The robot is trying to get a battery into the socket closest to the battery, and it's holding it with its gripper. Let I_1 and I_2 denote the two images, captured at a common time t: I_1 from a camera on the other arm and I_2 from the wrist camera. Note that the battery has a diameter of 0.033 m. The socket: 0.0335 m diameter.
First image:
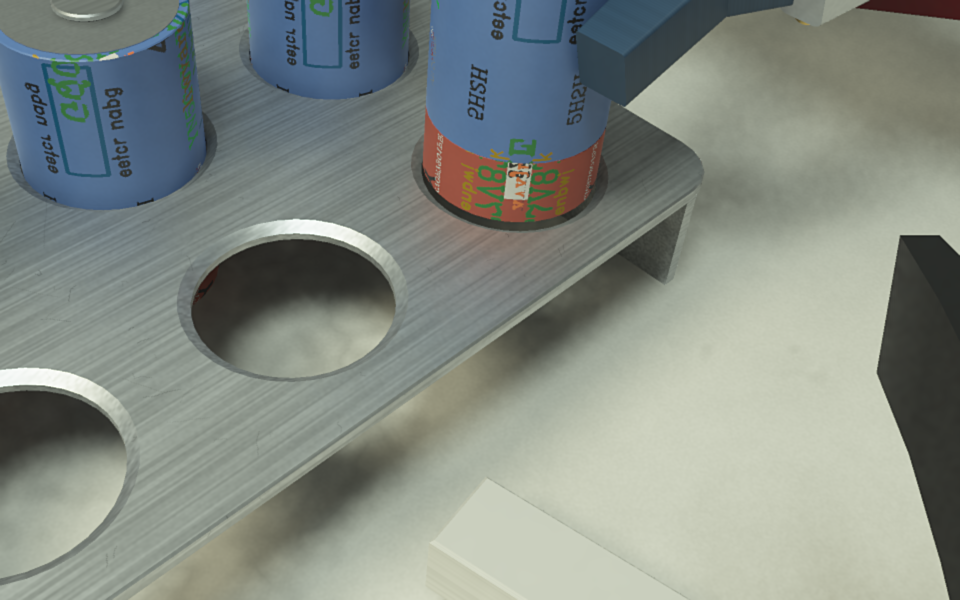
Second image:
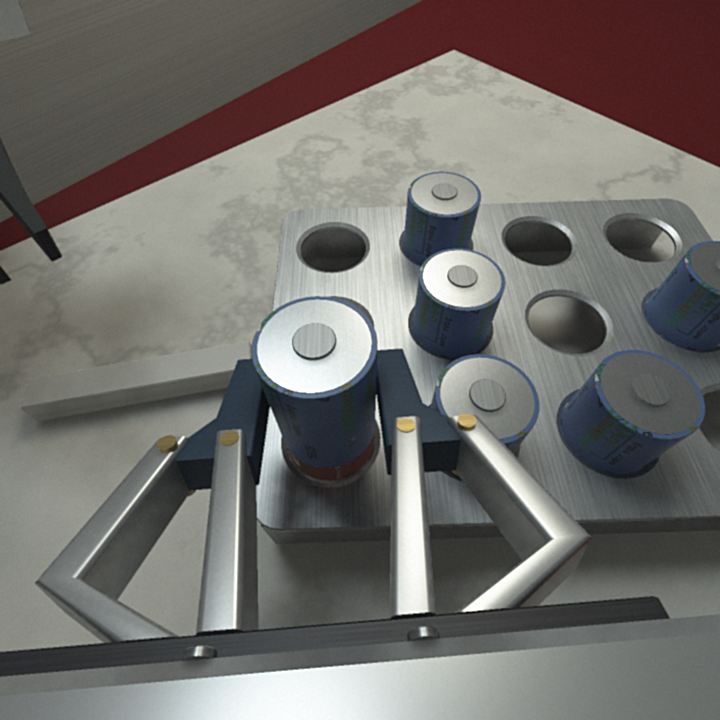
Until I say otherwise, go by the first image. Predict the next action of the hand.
It's lined up and straight, so guide it straight in.
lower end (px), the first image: (509, 165)
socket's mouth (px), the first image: (510, 166)
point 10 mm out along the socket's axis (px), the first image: (515, 123)
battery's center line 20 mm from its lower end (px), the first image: (520, 76)
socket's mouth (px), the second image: (330, 438)
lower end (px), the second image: (331, 437)
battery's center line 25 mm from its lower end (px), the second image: (325, 406)
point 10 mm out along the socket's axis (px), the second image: (328, 426)
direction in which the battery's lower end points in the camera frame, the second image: [0.02, 0.55, 0.83]
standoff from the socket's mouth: 0.2 mm
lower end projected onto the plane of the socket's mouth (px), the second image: (331, 438)
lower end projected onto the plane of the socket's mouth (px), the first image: (509, 166)
